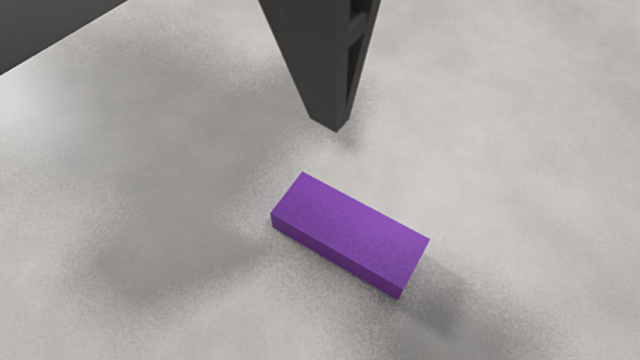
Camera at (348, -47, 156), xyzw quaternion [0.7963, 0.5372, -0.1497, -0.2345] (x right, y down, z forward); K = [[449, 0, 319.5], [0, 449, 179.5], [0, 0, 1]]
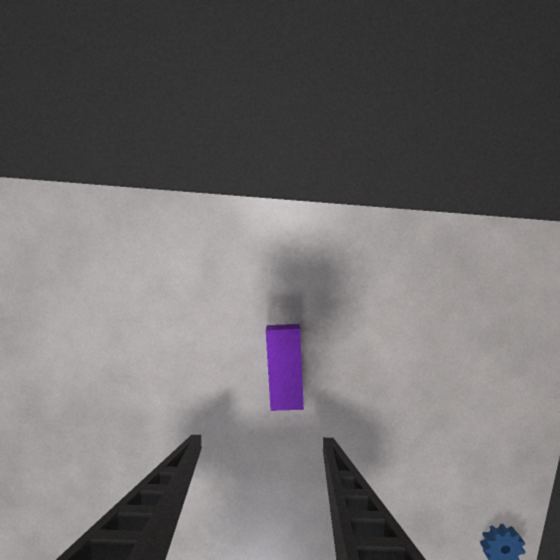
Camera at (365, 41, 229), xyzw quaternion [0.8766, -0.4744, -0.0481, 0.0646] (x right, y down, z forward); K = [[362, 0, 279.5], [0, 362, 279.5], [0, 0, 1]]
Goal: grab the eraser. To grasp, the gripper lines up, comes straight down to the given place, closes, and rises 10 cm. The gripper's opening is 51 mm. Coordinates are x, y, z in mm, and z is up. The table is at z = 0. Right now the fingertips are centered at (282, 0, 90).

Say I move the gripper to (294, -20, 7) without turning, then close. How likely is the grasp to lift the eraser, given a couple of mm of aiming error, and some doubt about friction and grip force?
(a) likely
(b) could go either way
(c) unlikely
b

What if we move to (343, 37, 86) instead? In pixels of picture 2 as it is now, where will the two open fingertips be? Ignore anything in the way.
(203, 273) and (330, 275)

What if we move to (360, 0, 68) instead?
(301, 281) and (415, 283)

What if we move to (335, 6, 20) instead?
(266, 297) and (353, 298)

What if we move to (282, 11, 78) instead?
(187, 413) and (300, 415)

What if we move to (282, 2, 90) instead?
(197, 439) and (318, 441)

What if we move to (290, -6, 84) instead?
(225, 429) and (343, 431)
